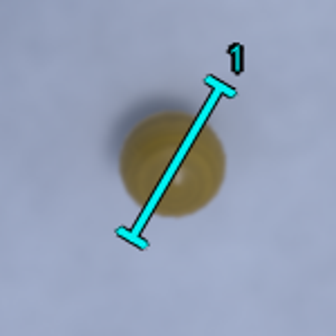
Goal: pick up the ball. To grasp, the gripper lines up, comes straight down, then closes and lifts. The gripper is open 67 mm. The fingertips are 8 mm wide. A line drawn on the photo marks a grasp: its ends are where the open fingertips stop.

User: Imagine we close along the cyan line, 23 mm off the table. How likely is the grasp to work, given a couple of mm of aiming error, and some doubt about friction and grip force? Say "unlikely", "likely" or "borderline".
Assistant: likely
